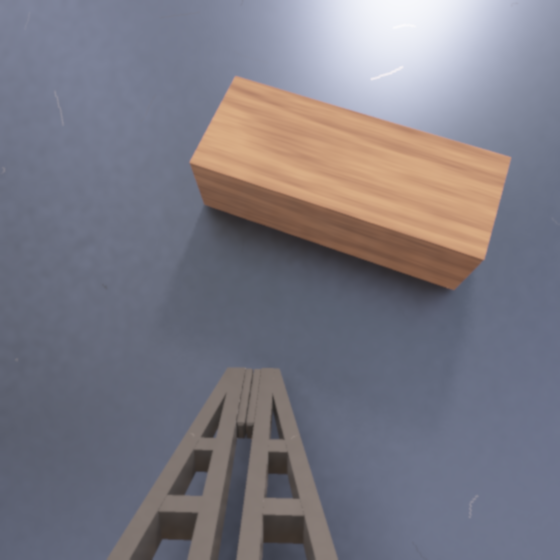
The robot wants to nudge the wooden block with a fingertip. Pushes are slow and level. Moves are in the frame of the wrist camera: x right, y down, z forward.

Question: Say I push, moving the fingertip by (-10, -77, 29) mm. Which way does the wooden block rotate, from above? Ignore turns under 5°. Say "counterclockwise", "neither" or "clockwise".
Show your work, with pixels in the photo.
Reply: The push goes from (253, 375) to (226, 113).
In the photo, it goes mostly up.
The center of mass is at (344, 182). Projected to the push's height, it's at (345, 177).
The push's line passes left of the center of mass.
Pushing up, left of the center of mass, turns it clockwise.
Answer: clockwise

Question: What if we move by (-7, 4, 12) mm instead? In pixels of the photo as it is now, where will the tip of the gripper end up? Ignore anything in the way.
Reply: (230, 380)
